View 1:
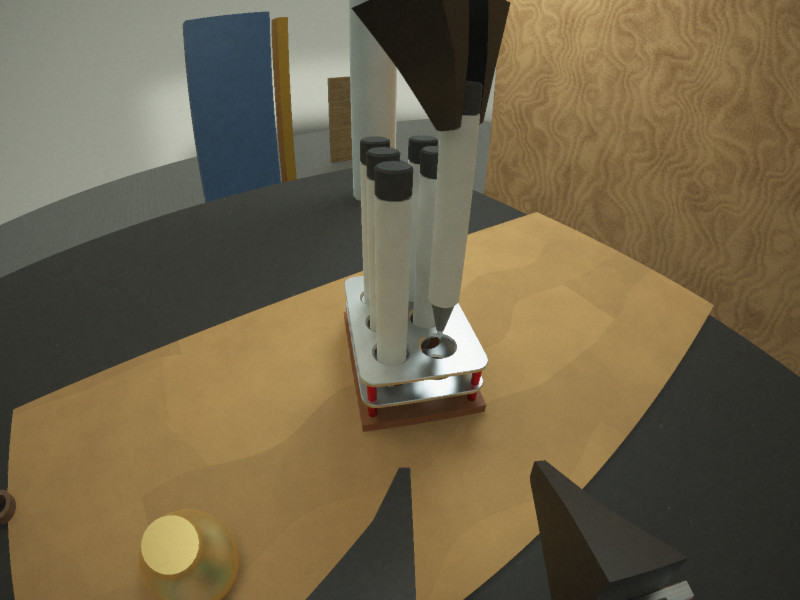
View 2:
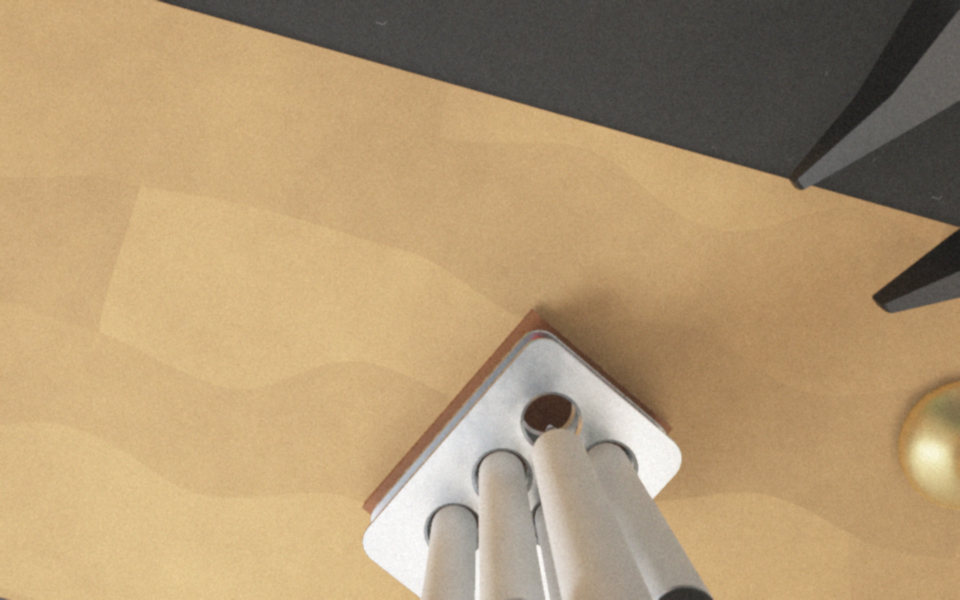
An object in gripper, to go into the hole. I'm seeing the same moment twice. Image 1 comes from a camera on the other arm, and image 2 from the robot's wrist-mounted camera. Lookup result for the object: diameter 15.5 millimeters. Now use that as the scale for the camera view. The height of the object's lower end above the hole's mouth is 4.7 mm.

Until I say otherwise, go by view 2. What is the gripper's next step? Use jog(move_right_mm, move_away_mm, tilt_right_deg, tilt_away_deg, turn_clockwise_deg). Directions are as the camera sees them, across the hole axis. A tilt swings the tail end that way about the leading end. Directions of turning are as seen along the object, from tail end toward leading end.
jog(1.0, 0.0, 0, 0, 0)
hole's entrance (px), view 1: [438, 345]
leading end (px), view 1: [439, 337]
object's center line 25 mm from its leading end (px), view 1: [443, 299]
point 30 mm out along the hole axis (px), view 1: [442, 300]
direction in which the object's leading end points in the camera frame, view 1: [-0.02, 0.81, 0.58]
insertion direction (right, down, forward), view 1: [-0.02, 0.81, 0.58]
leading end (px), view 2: [549, 427]
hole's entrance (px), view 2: [551, 422]
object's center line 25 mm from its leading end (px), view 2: [558, 453]
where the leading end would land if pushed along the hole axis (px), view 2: [548, 423]
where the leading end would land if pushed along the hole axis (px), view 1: [438, 344]
